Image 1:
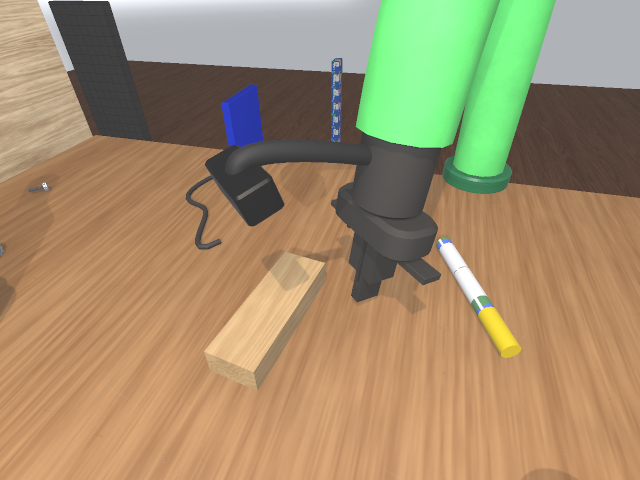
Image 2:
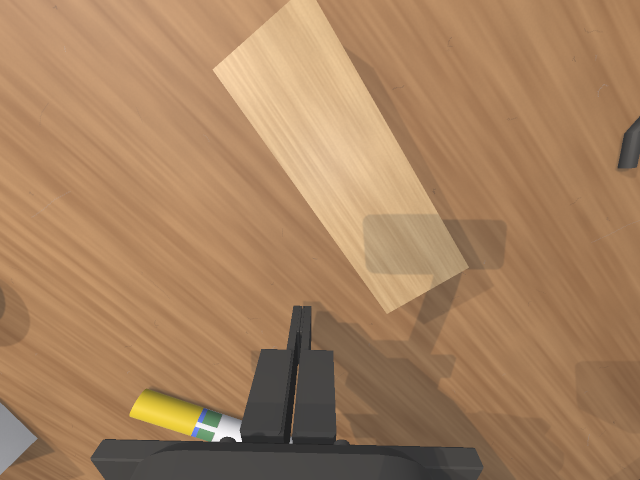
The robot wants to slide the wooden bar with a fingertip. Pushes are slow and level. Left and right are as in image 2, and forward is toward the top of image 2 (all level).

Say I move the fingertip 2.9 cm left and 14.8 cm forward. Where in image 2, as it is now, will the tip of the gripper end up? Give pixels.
(222, 1)

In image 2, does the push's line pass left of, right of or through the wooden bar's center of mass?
Left of it

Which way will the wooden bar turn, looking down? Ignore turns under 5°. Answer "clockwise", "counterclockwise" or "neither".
clockwise

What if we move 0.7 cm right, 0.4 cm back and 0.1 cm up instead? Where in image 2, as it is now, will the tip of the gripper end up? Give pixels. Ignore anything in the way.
(314, 329)
